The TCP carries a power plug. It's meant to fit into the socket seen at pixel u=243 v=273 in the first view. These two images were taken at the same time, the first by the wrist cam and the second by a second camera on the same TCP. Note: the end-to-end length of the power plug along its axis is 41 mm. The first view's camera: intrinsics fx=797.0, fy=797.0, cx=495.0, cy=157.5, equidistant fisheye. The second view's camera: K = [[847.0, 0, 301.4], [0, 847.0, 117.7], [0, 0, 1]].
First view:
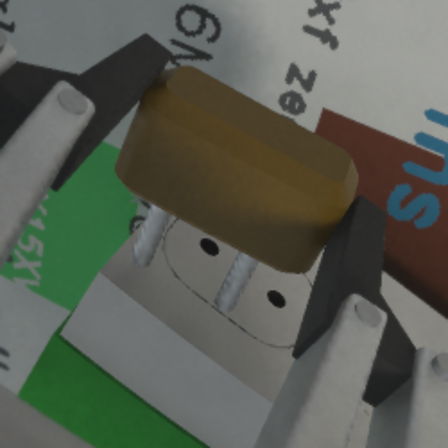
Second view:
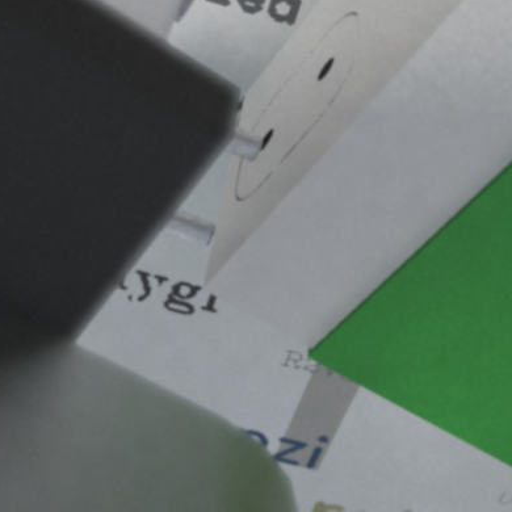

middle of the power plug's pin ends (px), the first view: (181, 283)
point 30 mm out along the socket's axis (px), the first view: (317, 186)
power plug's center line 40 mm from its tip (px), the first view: (258, 127)
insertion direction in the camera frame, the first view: [-0.66, 0.66, 0.35]
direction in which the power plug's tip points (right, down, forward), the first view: [-0.53, 0.75, 0.38]
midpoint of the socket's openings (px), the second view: (295, 105)
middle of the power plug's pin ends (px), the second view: (234, 194)
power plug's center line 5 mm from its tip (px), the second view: (206, 183)
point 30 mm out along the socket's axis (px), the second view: (154, 16)
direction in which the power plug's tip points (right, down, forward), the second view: [0.90, 0.40, 0.20]
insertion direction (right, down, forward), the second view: [0.81, 0.51, 0.27]
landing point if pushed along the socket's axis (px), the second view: (254, 206)
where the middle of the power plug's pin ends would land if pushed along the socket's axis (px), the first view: (172, 295)
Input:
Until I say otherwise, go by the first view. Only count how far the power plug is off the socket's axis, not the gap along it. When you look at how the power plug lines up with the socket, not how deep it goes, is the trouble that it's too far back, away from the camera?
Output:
No
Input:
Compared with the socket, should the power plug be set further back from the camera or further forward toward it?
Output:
Further back
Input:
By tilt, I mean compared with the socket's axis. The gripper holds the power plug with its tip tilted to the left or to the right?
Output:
The tip is tilted to the right.
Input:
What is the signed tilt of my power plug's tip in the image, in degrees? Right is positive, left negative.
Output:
9°
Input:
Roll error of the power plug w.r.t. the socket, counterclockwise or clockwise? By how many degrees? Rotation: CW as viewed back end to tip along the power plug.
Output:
counterclockwise, 5 deg
